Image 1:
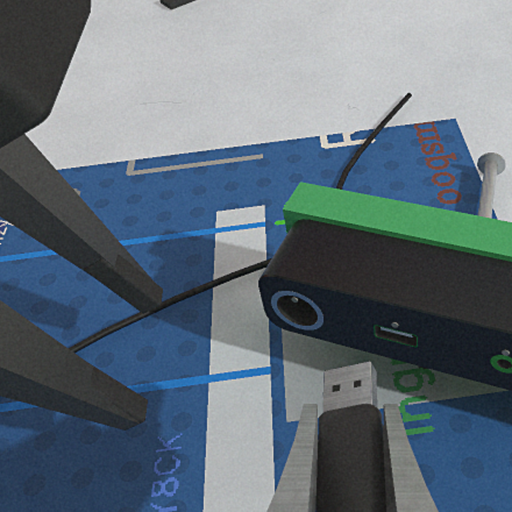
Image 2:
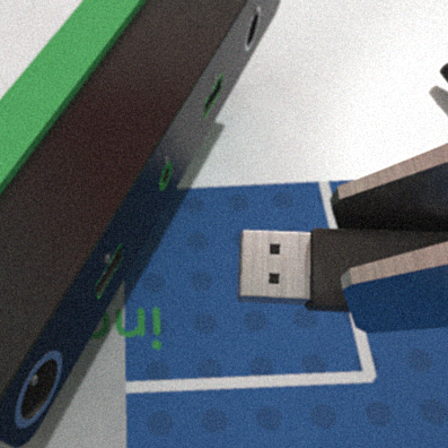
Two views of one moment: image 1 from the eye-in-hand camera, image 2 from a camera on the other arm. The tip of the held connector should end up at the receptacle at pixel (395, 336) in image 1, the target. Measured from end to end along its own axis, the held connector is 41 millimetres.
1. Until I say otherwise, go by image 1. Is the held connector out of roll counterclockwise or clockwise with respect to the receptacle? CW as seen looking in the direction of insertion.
Counterclockwise
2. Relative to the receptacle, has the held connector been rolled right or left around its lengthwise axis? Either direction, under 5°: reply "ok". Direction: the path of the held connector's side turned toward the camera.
Left
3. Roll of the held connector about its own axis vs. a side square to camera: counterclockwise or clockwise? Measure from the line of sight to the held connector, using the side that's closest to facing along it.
Counterclockwise
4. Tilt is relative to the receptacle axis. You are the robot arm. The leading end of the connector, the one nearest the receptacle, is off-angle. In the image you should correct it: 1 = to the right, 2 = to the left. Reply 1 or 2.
1
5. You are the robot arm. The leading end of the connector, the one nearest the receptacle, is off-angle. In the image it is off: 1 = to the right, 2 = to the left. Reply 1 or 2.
2
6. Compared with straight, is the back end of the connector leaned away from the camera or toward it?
Toward the camera
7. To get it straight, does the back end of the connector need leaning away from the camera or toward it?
Away from the camera
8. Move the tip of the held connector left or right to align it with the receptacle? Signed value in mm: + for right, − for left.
8
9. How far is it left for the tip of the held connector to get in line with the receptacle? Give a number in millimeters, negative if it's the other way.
-8
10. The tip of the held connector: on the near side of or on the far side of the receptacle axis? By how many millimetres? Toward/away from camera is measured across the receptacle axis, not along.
Near side, 21 mm
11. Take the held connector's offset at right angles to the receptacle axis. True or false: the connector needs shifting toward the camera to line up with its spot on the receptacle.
False
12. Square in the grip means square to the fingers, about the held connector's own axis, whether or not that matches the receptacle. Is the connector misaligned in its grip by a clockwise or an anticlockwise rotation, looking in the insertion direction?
Anticlockwise
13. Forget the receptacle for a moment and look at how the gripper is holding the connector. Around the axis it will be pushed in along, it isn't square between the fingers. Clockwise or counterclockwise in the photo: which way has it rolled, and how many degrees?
counterclockwise, 20 degrees
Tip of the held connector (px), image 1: (349, 370)
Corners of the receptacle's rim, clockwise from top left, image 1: (374, 325), (416, 335), (416, 346), (375, 336)
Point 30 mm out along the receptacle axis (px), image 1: (360, 424)
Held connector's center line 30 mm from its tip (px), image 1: (350, 492)
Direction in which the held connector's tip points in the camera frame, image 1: [0.00, -0.66, 0.75]
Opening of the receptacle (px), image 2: (109, 271)
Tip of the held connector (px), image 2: (239, 266)
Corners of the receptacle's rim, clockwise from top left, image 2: (120, 244), (122, 257), (97, 298), (95, 287)
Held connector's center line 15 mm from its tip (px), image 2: (325, 270)
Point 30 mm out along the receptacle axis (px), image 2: (230, 319)
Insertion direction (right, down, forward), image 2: [-0.90, -0.37, 0.22]
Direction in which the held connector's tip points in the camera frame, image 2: [-1.00, -0.05, 0.07]
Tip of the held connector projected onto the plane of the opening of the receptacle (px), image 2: (93, 212)
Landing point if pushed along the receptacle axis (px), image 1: (388, 282)
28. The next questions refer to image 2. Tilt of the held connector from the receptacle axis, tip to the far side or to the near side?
Near side
